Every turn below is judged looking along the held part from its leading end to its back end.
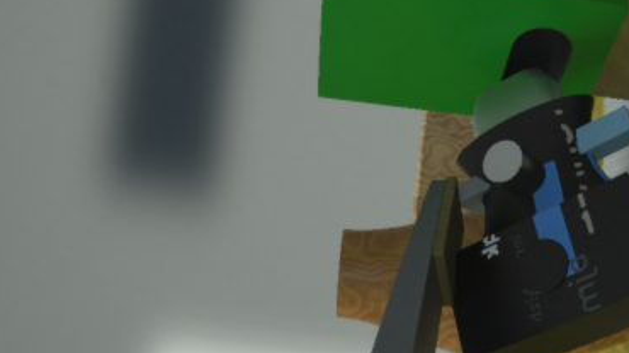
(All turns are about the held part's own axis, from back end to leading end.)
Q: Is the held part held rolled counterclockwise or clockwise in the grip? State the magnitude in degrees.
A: Clockwise, 26 degrees

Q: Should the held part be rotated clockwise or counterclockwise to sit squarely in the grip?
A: Counterclockwise
